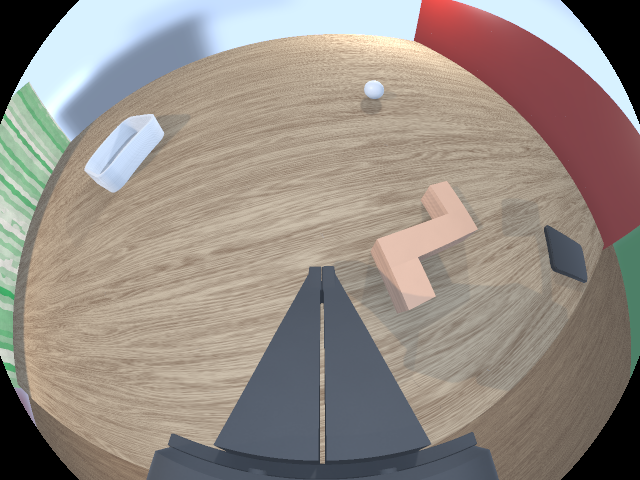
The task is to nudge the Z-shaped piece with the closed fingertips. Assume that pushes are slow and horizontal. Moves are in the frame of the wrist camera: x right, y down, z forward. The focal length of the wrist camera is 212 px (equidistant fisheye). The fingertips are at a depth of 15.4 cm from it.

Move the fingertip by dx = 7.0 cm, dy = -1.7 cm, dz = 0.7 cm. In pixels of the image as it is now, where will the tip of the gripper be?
(408, 248)

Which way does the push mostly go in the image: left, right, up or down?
right

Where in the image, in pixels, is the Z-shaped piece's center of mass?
(428, 239)

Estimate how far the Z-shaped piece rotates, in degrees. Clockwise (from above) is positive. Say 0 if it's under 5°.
0

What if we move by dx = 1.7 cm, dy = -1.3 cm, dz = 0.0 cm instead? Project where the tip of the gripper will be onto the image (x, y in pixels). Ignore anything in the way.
(345, 255)

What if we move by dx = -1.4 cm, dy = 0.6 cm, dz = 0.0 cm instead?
(303, 281)
